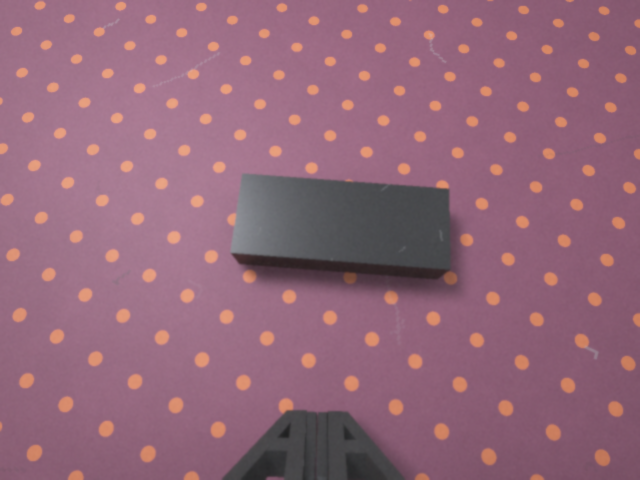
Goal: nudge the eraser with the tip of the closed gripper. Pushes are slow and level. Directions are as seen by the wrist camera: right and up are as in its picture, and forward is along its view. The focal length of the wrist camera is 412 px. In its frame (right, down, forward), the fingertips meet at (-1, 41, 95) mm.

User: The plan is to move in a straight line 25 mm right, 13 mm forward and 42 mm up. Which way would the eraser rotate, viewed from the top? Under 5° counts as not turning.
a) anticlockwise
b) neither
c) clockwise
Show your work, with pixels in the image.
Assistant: The push goes from (317, 418) to (413, 235).
In the image, it goes mostly up.
The center of mass is at (341, 227).
The push's line passes right of the center of mass.
Pushing up, right of the center of mass, turns it counterclockwise.
Answer: a
